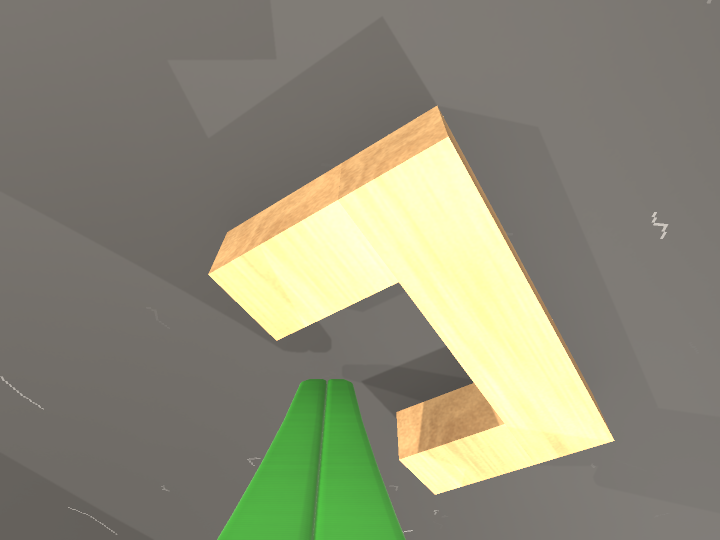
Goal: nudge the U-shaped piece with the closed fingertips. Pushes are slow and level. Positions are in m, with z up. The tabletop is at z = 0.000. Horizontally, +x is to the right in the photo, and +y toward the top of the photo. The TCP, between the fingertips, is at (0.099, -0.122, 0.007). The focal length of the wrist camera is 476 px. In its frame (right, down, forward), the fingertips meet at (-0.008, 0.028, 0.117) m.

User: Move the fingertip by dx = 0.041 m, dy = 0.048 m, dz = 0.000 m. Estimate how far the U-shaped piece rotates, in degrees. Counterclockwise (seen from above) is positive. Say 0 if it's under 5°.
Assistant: -27
